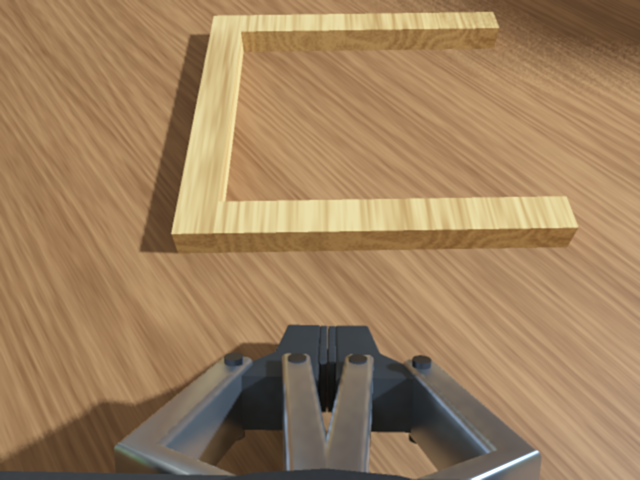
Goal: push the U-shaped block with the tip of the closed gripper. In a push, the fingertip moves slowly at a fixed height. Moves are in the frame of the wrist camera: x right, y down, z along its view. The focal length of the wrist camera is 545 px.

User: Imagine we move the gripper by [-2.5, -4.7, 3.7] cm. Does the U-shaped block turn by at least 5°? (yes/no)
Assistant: yes
